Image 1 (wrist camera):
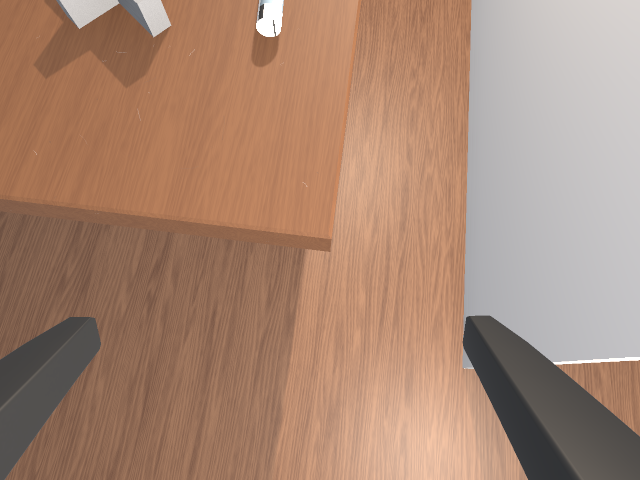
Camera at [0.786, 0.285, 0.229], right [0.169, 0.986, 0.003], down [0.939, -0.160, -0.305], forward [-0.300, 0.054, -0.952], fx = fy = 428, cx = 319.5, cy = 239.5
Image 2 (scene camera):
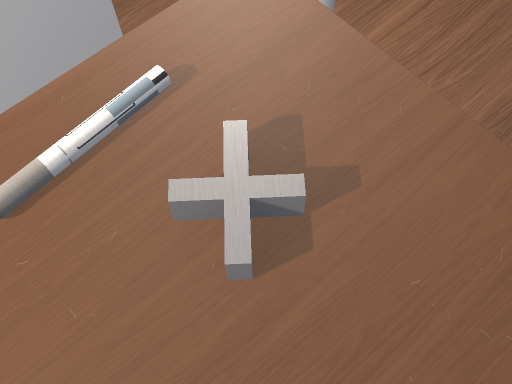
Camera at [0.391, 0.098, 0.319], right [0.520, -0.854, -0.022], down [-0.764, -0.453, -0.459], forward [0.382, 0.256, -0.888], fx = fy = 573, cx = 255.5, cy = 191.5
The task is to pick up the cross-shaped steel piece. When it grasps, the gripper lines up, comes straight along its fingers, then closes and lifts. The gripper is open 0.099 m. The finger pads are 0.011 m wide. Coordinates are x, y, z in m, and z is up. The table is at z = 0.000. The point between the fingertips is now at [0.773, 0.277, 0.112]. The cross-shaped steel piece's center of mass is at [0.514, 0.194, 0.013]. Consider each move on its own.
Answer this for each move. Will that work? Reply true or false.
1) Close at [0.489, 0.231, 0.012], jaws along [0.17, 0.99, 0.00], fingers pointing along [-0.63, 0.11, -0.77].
false
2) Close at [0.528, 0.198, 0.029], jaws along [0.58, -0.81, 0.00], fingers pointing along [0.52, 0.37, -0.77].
false
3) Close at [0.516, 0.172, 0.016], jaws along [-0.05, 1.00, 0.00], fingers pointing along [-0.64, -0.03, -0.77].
true
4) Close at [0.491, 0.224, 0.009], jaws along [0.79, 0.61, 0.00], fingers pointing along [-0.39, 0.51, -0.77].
true
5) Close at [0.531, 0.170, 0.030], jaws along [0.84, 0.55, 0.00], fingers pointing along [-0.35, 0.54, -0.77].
false
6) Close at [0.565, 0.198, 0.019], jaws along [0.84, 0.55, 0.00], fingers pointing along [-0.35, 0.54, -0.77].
false
